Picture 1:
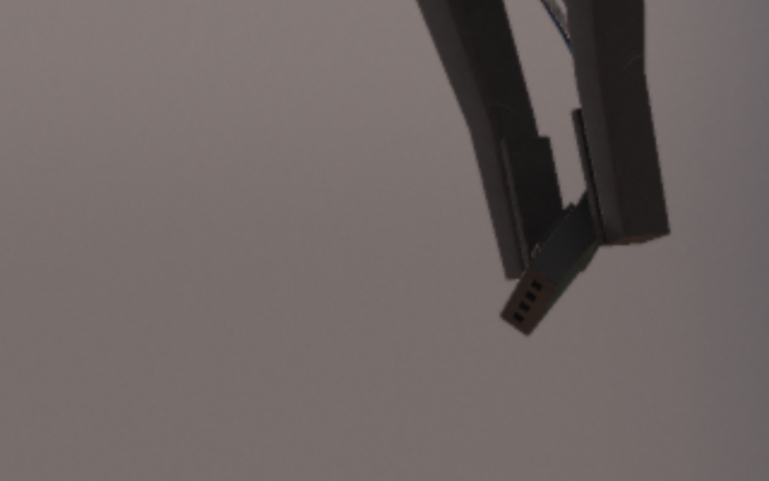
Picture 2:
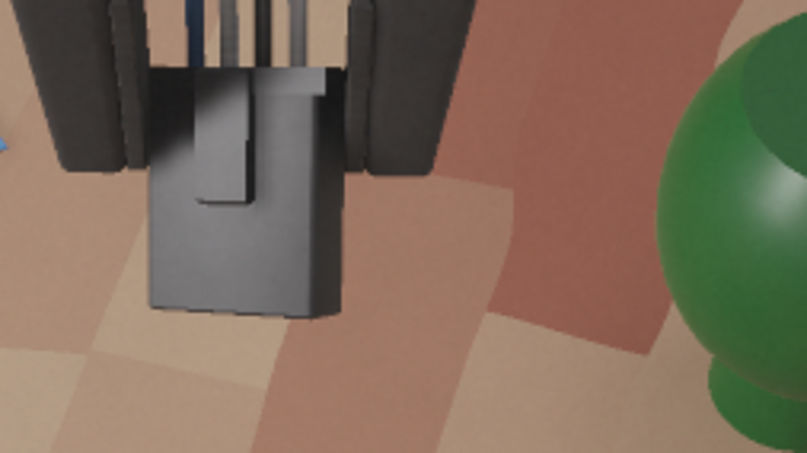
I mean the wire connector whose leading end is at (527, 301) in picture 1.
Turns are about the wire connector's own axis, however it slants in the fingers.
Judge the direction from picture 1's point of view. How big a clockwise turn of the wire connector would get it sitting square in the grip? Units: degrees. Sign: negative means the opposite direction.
+26
